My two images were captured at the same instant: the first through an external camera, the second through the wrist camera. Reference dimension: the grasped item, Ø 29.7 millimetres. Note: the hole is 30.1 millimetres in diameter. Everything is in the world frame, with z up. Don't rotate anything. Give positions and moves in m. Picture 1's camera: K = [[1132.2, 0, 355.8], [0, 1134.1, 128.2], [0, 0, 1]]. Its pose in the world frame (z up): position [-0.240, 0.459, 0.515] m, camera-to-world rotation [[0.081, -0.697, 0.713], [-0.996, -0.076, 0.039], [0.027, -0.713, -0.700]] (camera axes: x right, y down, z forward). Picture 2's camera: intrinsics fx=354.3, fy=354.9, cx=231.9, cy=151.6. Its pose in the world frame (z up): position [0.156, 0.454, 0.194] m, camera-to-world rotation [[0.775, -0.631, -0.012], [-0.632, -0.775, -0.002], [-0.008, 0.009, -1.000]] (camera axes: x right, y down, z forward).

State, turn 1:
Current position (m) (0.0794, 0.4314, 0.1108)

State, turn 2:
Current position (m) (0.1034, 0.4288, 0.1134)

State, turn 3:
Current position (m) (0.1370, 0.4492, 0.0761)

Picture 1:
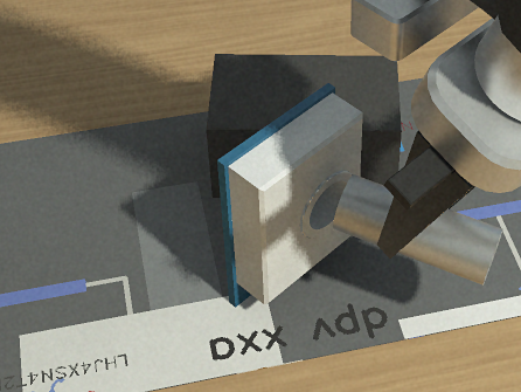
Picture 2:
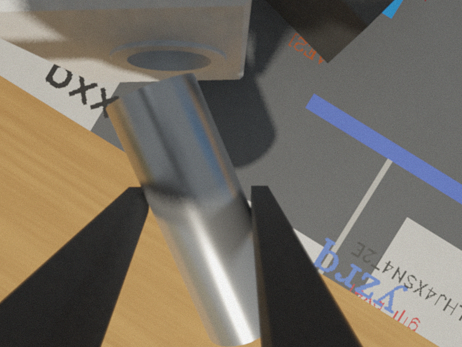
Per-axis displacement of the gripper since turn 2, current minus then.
(0.0336, 0.0204, -0.0373)
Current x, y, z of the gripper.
(0.1370, 0.4492, 0.0761)
